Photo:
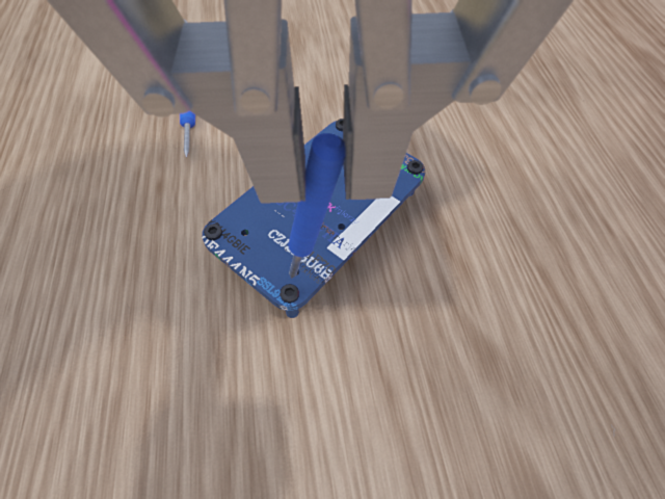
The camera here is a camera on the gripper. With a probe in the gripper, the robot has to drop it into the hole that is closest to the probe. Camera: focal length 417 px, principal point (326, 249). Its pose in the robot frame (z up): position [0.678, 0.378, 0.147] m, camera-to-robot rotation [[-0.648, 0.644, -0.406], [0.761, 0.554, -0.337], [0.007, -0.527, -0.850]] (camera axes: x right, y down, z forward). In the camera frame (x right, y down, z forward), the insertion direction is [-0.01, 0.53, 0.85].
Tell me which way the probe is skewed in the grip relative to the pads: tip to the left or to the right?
Left
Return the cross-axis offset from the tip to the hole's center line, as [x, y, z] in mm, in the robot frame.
[-4.6, -2.8, 0.0]
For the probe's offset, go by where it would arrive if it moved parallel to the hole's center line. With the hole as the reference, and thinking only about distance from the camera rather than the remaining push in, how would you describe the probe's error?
Closer to the camera than the target
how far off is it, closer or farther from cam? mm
closer, 5.1 mm
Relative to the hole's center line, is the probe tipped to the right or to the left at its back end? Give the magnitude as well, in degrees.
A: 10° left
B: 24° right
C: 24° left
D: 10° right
D
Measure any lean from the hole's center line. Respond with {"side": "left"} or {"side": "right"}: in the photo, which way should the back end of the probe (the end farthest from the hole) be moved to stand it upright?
{"side": "left"}
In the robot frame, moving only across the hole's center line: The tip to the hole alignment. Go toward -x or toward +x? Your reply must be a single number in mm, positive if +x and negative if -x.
-4.6
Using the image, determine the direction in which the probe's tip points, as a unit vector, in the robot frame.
[0.07, -0.18, -0.98]
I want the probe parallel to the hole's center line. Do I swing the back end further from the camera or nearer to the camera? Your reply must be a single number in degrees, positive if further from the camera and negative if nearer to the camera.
6
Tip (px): (291, 278)
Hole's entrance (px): (295, 271)
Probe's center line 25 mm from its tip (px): (301, 243)
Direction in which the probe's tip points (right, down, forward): [-0.19, 0.46, 0.87]
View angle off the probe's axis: 24°
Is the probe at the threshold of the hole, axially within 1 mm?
No
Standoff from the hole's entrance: 5.2 mm
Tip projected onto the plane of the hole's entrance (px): (292, 284)
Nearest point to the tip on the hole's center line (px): (294, 264)
